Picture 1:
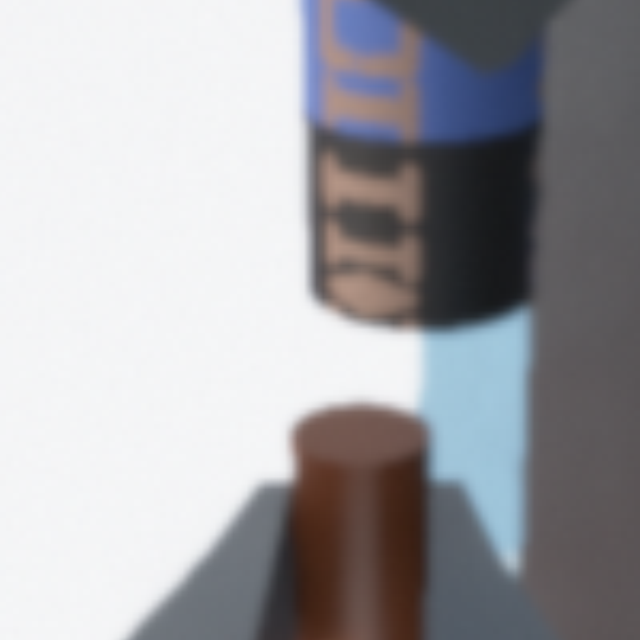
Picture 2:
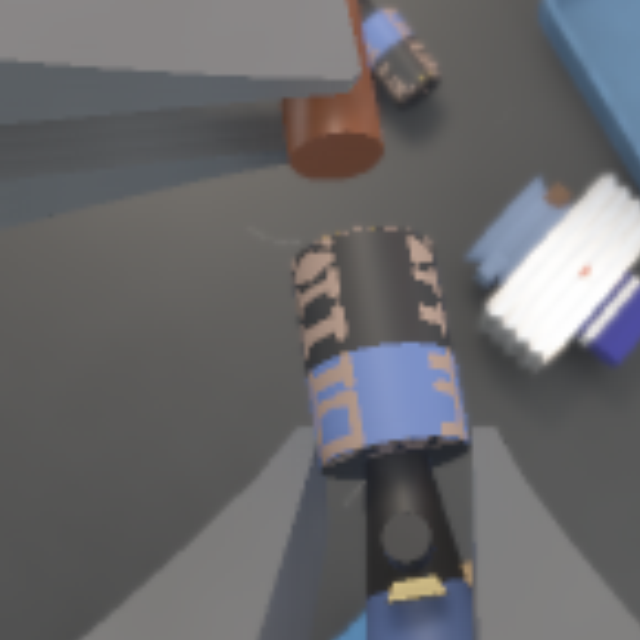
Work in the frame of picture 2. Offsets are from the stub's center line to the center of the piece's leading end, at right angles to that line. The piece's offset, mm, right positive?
1.0 mm

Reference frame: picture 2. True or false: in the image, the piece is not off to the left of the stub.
True

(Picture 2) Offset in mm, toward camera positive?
-5.1 mm

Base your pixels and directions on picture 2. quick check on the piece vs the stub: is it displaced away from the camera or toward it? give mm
away from the camera, 5.1 mm

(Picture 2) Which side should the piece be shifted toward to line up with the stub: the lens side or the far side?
the lens side
